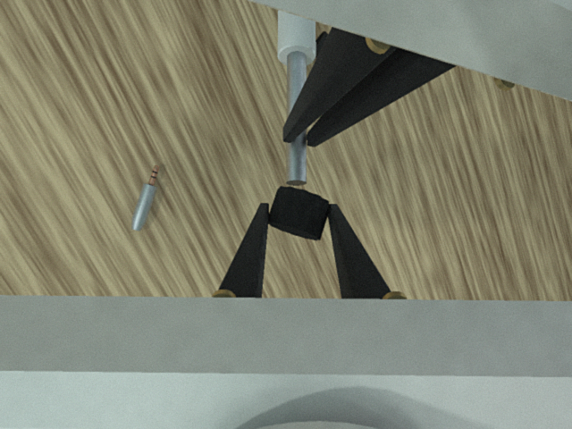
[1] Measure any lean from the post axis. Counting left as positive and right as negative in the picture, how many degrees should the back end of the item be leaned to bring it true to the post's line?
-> -18°
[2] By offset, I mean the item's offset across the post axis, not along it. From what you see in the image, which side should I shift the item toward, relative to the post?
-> The left
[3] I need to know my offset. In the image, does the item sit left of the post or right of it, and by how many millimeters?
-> Right of it, 3.3 mm
